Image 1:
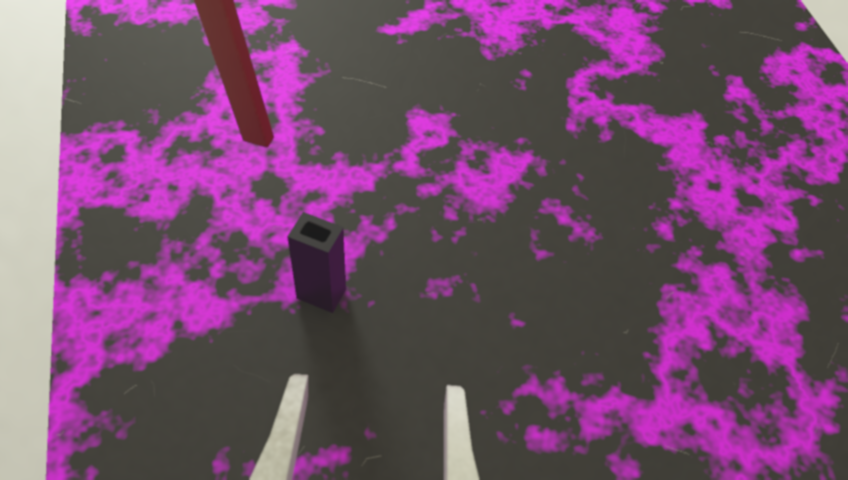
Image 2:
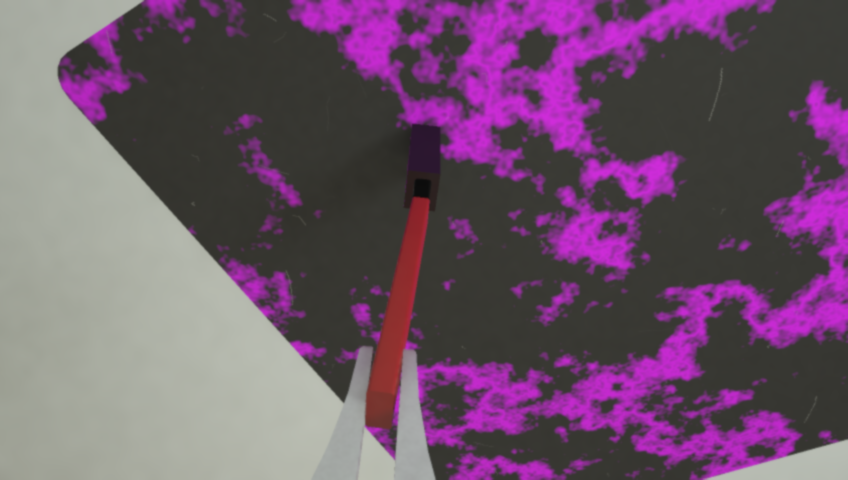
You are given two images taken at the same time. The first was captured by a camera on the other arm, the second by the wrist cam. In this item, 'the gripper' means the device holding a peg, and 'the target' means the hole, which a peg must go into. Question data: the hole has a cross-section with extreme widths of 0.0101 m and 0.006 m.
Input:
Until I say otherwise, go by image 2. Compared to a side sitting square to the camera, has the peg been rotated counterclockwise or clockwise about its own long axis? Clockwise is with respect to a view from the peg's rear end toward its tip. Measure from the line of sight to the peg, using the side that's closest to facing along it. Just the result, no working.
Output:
Counterclockwise
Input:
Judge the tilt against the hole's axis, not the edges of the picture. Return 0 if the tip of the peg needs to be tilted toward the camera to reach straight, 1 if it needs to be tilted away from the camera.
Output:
0
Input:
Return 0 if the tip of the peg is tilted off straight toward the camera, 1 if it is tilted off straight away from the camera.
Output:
1
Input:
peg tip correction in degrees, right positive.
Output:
-4
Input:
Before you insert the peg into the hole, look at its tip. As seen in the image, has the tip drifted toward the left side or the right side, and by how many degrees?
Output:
The right side, 4 degrees
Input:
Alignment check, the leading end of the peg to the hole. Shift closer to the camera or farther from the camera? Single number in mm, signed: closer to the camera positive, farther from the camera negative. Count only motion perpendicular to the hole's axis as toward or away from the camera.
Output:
-16.8
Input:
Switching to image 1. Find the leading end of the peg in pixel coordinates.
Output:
(258, 138)
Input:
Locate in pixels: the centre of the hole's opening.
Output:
(315, 231)
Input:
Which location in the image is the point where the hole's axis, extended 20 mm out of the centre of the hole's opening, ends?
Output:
(312, 197)
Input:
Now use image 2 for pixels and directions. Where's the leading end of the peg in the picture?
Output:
(419, 211)
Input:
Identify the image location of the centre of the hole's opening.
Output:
(421, 191)
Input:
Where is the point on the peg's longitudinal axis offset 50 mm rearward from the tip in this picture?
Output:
(399, 309)
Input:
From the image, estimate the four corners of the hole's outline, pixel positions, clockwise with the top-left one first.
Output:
(415, 178), (431, 180), (428, 203), (412, 202)
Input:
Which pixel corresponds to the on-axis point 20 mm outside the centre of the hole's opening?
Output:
(420, 219)
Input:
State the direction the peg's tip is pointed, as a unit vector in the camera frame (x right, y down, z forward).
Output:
[0.09, -0.49, 0.87]
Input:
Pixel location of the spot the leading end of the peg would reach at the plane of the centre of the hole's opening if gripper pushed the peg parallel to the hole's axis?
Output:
(423, 150)
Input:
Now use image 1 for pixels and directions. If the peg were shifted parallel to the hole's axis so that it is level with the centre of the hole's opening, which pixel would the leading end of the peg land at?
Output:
(271, 218)
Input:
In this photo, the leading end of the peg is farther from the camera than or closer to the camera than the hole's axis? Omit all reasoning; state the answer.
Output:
Farther
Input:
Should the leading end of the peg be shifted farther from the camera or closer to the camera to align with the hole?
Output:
Closer
